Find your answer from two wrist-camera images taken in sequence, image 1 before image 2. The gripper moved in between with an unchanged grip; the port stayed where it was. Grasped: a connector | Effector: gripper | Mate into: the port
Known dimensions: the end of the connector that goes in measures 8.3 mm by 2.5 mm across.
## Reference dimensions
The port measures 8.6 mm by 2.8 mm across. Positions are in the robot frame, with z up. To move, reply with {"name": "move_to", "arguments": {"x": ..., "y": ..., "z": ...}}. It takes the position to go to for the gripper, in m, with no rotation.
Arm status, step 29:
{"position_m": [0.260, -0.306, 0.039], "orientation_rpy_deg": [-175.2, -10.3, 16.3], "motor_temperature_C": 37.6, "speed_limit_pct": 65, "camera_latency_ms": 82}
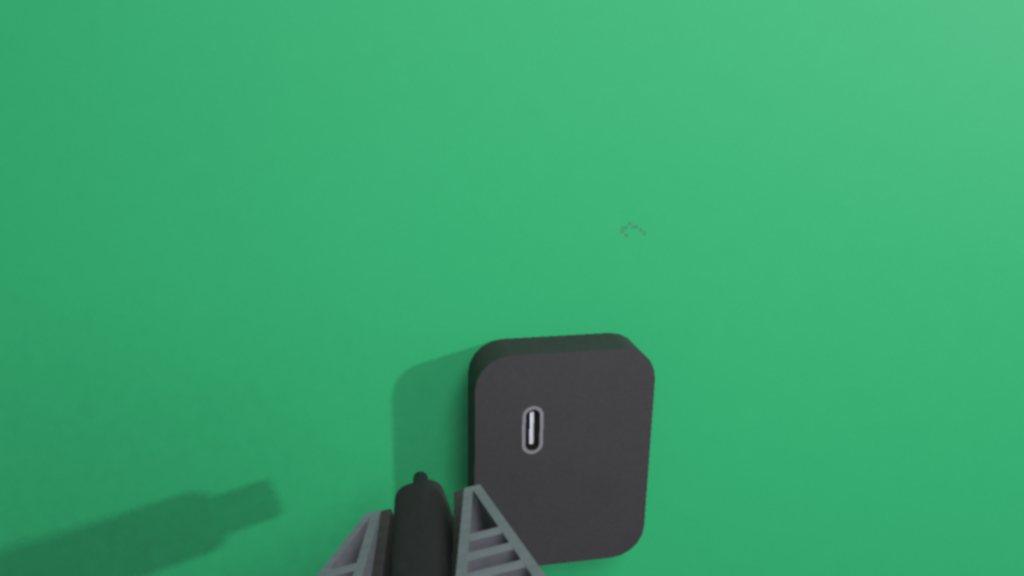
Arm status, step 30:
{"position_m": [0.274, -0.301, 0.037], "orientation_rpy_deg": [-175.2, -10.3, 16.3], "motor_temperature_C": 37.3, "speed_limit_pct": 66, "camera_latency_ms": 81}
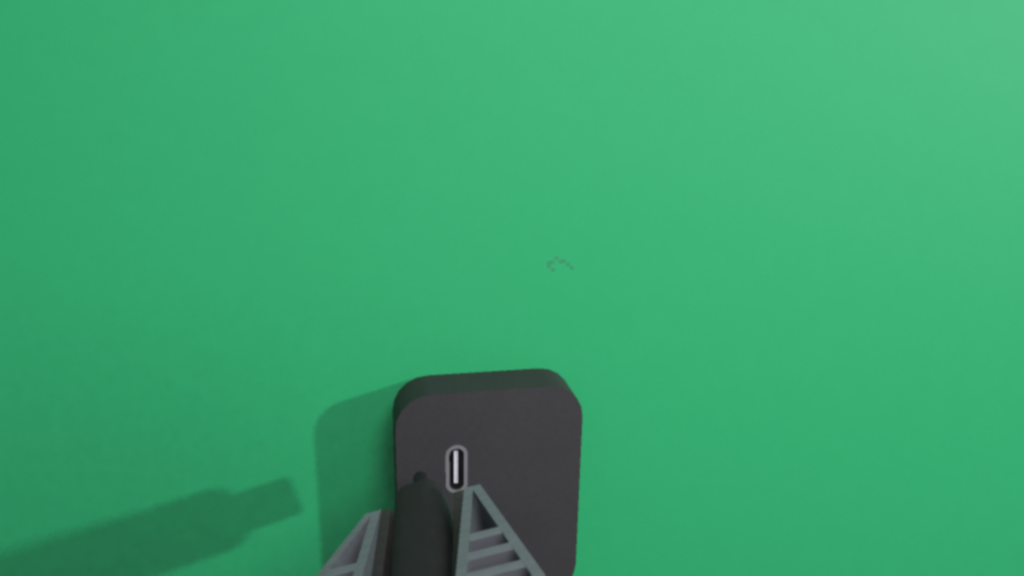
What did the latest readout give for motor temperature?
37.3 C
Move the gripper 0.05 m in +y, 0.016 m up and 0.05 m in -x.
{"name": "move_to", "arguments": {"x": 0.224, "y": -0.251, "z": 0.053}}
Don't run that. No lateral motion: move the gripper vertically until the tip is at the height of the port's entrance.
{"name": "move_to", "arguments": {"x": 0.274, "y": -0.301, "z": 0.032}}
